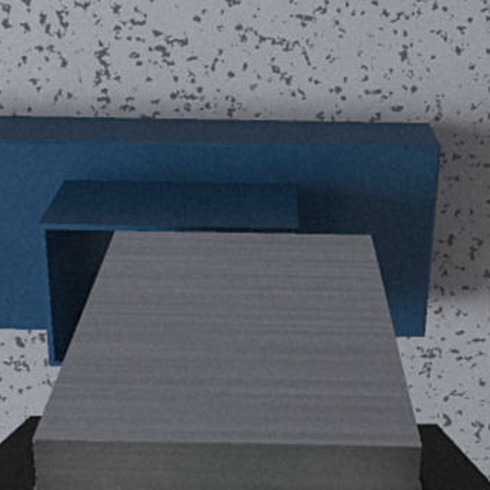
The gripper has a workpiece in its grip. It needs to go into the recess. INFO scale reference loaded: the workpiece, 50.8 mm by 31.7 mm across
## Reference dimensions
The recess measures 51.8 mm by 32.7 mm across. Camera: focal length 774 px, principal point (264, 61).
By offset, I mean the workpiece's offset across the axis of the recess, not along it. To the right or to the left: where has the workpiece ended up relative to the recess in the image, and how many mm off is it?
To the right, 15.1 mm

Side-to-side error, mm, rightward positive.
15.1 mm

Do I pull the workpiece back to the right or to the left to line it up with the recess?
left

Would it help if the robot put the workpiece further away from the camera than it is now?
Yes

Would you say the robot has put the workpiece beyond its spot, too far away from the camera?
No

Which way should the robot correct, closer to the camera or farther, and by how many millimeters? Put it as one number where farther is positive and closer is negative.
+6.3 mm
